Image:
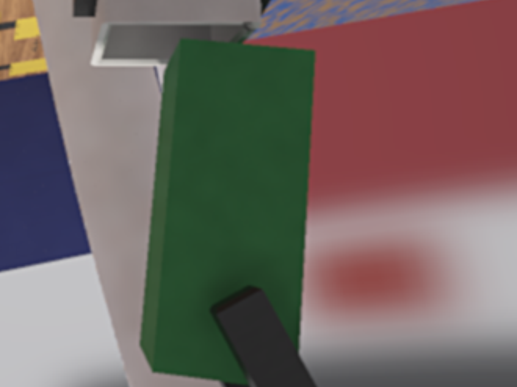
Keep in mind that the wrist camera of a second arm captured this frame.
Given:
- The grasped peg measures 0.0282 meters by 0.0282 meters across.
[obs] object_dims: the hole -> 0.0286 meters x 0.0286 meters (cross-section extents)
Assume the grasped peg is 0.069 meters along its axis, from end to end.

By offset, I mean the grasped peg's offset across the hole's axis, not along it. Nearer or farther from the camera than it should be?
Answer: farther
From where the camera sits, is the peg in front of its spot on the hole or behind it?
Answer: behind
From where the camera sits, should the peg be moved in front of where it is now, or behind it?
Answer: in front
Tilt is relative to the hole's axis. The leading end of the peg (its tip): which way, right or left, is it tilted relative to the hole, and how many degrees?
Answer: Right, 6°
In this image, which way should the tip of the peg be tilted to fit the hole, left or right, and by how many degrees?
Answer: Left, 6 degrees
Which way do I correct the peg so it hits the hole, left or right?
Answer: left
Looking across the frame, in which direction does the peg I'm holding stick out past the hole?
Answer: To the right.
